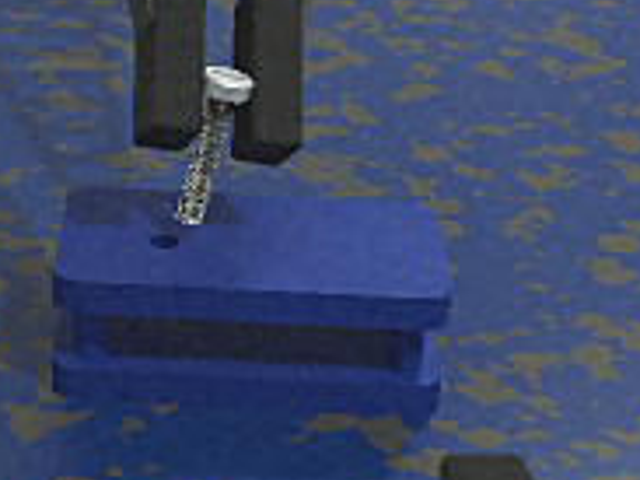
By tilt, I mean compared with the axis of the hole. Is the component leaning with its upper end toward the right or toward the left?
Its upper end is leaning toward the right.
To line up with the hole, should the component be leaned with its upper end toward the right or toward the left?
Its upper end should be leaned toward the left.
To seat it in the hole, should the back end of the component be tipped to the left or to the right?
left
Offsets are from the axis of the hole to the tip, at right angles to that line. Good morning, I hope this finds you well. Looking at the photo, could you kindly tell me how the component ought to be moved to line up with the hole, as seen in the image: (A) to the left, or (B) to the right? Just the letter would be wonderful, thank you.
A
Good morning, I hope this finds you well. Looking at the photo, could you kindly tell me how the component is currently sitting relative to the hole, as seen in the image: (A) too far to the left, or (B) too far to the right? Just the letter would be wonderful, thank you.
B
